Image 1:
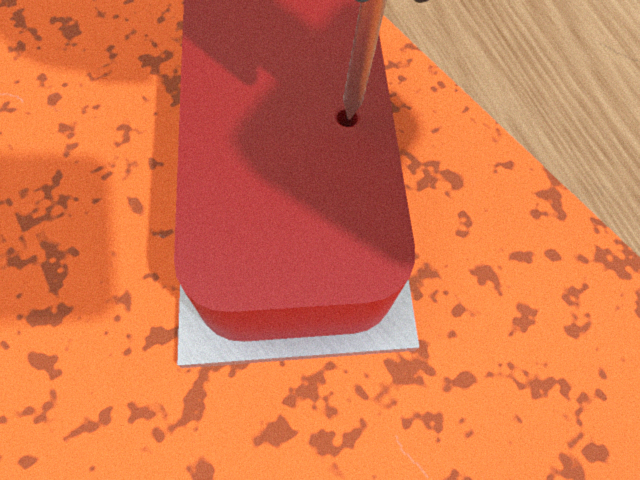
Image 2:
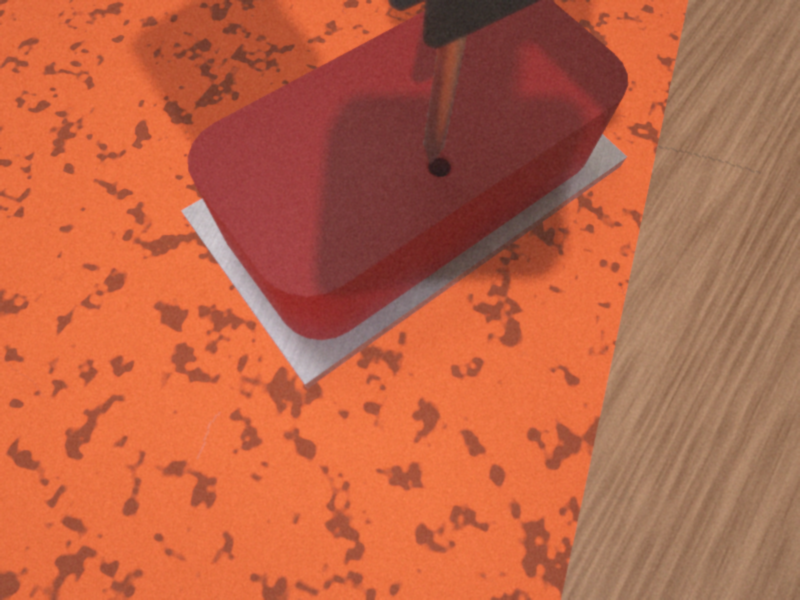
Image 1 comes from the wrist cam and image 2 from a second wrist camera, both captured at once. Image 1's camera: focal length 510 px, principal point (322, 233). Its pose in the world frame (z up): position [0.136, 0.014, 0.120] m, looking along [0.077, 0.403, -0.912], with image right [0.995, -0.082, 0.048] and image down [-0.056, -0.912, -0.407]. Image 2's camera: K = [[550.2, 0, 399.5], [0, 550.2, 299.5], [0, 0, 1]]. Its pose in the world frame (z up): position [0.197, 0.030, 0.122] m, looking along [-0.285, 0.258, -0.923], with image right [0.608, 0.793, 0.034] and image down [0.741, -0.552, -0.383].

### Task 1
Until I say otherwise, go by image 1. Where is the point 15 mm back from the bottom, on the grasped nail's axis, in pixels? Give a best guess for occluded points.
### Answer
(359, 66)

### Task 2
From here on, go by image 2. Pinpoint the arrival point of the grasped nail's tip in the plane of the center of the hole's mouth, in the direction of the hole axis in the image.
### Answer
(429, 171)

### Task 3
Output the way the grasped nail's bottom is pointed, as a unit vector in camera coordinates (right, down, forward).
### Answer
[-0.05, 0.36, 0.93]

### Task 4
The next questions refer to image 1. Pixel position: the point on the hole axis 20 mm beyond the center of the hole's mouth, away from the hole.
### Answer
(358, 46)

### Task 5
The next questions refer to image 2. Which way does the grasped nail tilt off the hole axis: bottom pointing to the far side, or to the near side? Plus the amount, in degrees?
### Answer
1 degree to the far side

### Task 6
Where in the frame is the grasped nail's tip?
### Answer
(430, 162)

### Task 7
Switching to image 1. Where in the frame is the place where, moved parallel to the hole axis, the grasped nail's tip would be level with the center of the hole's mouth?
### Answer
(347, 126)

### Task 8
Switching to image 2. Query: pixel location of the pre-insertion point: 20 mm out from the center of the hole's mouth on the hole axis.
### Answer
(452, 92)

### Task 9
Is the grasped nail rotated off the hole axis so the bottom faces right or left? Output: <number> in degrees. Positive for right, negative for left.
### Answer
-1

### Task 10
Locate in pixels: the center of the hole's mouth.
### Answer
(439, 165)

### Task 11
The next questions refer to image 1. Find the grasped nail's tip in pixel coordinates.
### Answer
(349, 118)

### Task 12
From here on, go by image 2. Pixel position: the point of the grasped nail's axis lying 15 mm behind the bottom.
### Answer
(440, 109)

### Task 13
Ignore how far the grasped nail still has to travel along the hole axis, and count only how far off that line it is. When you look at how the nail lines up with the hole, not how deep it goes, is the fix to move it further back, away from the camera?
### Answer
Yes

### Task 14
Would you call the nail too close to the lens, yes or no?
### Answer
Yes

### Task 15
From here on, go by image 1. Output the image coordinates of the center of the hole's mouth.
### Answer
(347, 116)
